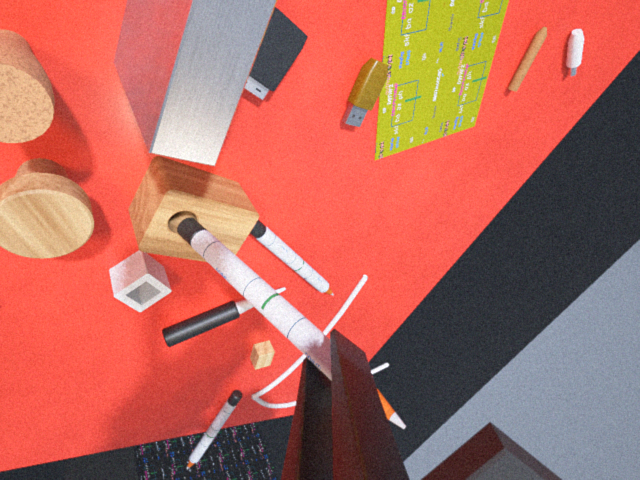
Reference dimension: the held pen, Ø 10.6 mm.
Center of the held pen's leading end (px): (185, 225)
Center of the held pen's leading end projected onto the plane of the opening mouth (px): (185, 223)
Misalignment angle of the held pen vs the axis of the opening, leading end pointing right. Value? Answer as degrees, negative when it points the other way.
-17.5
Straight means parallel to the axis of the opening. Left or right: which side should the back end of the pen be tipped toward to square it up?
Left
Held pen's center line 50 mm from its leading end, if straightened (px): (216, 299)
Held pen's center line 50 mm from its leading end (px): (250, 285)
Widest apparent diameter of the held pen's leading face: 18 px
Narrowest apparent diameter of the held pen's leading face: 12 px
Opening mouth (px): (183, 223)
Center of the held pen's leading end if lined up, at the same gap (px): (183, 225)
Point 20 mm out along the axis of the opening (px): (193, 249)
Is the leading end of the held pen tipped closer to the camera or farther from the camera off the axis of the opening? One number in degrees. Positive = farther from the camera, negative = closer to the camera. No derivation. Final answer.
-3.7
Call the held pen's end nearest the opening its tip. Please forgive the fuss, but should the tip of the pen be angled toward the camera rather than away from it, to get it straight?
No
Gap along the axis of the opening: 1.5 mm
